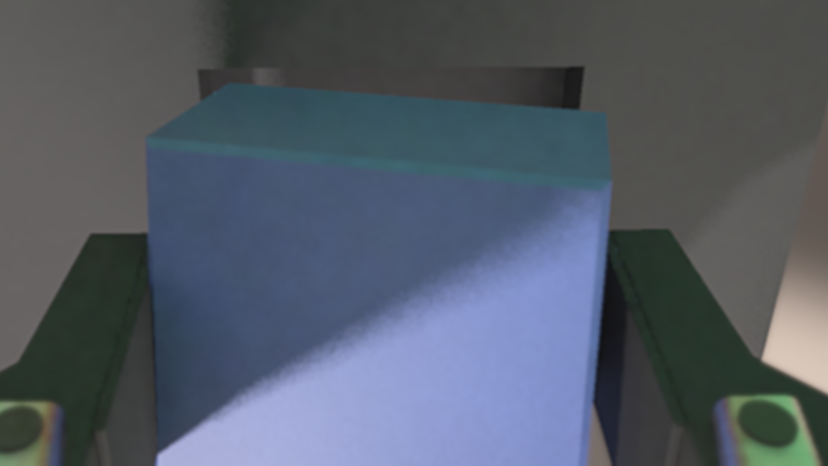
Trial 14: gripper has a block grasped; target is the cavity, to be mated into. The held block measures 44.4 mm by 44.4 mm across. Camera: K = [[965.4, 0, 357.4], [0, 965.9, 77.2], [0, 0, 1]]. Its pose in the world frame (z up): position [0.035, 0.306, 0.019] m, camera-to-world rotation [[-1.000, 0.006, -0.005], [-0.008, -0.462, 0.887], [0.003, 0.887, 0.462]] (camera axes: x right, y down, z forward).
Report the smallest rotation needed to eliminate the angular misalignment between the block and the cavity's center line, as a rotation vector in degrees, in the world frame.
[-14, 0, -13]
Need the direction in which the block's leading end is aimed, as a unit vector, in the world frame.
[-0.23, 0.94, 0.24]
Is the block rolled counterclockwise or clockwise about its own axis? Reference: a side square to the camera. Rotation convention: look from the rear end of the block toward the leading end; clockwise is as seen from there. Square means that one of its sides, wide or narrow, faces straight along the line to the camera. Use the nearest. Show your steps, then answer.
Across its leading end, its midline runs from (238, 251) to (583, 291)
Square to the camera, that would run from (247, 199) to (568, 345)
So it's rolled about 19° counterclockwise
=> counterclockwise
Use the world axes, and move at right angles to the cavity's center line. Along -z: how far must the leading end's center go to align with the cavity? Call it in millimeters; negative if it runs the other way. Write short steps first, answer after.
Move right ≈ -1.6 mm, along [-1.00, 0.00, -0.07]
Move to the far side ≈ 0.7 mm, along [-0.07, 0.00, 1.00]
z: -1.6 × -0.07 + 0.7 × 1.0 = 0.8 mm
=> -0.8
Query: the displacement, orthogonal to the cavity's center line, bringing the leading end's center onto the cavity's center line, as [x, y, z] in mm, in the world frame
[1.5, 0.0, 0.8]
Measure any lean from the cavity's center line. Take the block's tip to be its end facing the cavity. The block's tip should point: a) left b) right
a
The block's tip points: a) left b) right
b
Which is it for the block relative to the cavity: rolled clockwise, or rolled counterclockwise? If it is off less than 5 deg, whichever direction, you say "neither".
neither
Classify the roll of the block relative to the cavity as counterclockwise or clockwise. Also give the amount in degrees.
0 deg
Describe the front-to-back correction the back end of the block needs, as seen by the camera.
Leaning away from the camera
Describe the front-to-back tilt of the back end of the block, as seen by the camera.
Leaning toward the camera
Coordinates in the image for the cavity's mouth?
(389, 225)
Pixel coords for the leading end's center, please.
(404, 270)
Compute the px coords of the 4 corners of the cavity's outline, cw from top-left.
(197, 68), (584, 66), (550, 358), (223, 360)
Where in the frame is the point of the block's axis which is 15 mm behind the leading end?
(380, 327)
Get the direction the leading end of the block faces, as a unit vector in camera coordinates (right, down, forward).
[0.22, -0.22, 0.95]
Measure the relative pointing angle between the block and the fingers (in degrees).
19 deg
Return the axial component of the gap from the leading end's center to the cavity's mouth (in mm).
10.3 mm
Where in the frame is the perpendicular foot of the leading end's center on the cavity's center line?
(392, 275)
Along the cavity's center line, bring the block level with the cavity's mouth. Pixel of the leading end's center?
(400, 221)
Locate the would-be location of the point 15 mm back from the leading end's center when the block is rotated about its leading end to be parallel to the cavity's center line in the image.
(411, 359)
